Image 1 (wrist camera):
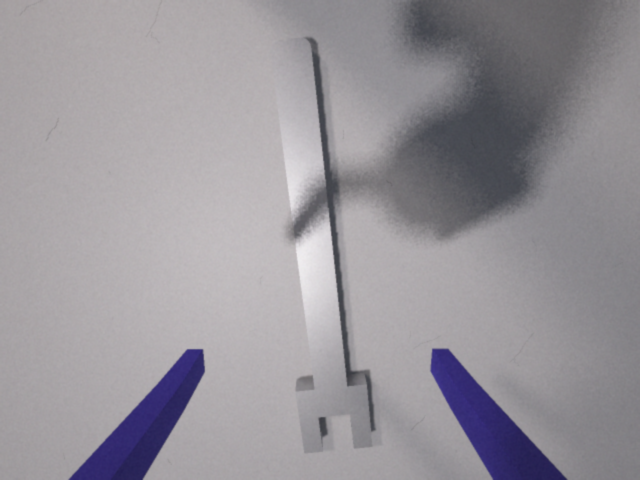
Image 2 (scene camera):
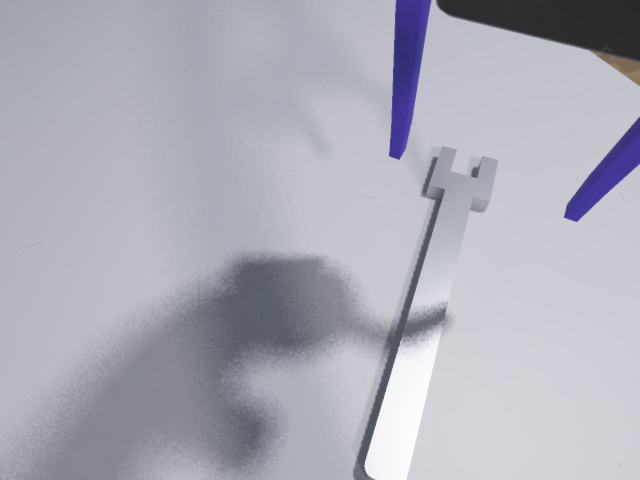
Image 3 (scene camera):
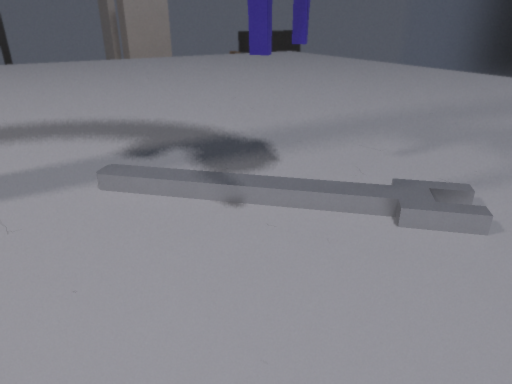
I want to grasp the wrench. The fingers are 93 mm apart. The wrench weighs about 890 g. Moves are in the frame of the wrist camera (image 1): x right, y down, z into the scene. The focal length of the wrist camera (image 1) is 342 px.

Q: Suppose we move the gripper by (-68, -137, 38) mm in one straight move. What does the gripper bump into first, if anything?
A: Nothing

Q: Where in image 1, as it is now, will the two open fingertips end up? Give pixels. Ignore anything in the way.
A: (98, 71) and (277, 71)
